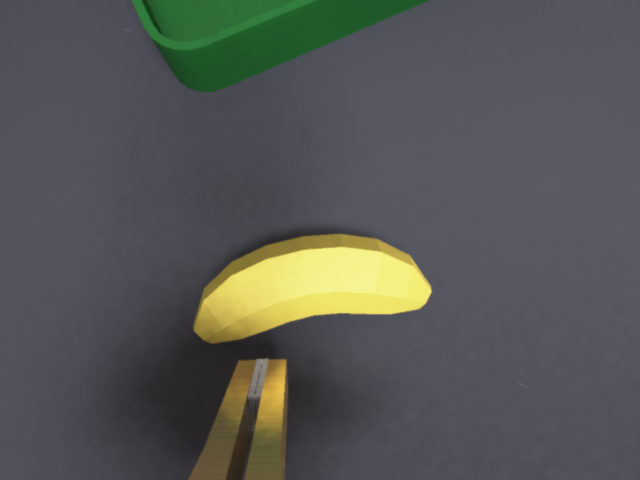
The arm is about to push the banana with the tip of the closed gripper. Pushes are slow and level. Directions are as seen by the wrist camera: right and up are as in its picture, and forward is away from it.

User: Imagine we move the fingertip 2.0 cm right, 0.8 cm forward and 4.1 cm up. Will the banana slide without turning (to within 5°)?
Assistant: No
